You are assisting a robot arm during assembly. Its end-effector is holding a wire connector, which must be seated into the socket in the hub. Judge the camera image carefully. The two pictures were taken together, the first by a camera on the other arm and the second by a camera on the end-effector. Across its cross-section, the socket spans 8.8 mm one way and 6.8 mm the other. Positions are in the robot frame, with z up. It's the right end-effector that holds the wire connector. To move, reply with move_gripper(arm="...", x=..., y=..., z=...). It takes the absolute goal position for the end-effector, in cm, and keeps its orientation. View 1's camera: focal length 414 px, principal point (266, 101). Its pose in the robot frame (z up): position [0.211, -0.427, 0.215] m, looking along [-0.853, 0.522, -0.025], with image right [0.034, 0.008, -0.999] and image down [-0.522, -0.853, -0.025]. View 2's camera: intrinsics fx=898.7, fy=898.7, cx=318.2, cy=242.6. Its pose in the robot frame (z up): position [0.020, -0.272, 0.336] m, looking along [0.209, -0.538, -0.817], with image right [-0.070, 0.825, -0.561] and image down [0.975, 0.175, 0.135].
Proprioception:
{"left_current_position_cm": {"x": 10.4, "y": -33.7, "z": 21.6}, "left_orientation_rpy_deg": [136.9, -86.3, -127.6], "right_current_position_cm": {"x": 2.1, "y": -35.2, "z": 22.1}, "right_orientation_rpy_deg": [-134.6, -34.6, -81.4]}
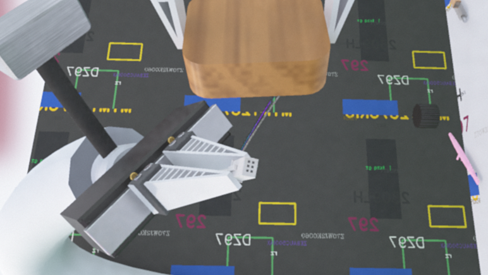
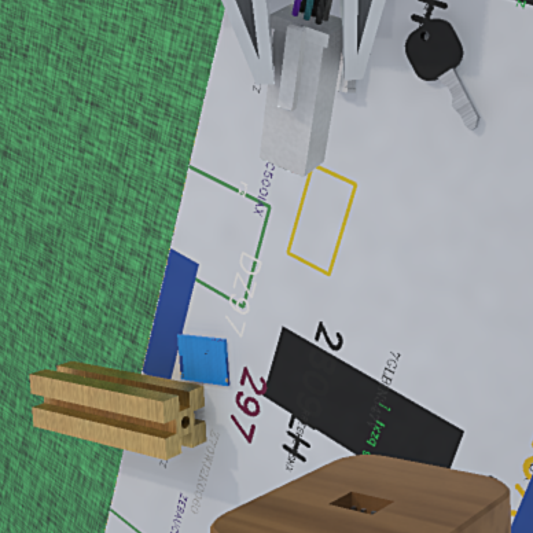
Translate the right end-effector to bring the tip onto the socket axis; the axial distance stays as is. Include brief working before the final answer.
Now at {"x": 2.1, "y": -35.2, "z": 22.1}
Move by {"x": -0.1, "y": 0.8, "z": -0.5}
x: 2.1 - 0.1 = 2.0
y: -35.2 + 0.8 = -34.4
z: 22.1 - 0.5 = 21.6
Answer: move_gripper(arm="right", x=2.0, y=-34.4, z=21.6)
